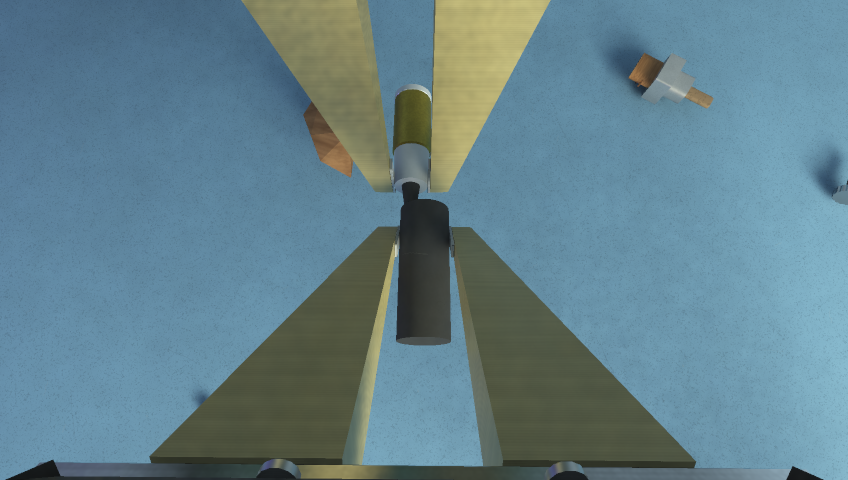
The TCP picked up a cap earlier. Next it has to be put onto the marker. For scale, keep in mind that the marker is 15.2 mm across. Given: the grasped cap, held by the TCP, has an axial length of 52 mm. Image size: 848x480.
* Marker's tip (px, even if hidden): (410, 209)
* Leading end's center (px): (424, 210)
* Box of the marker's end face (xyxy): [404, 206, 415, 212]
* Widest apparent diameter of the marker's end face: 11 px
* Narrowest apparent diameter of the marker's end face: 5 px
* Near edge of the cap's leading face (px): (425, 198)
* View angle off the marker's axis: 63°
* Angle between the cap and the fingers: 46°
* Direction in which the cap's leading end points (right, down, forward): [0.01, -0.92, 0.39]
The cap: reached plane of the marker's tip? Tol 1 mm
Yes
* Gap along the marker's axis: 0 mm
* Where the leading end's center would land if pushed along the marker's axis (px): (424, 209)
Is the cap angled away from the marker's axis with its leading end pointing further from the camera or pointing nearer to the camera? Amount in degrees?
0°
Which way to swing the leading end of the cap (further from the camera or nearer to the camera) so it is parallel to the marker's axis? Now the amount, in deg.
0°
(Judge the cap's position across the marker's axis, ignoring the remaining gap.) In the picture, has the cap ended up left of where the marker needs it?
No
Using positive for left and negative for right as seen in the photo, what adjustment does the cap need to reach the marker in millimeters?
+6 mm
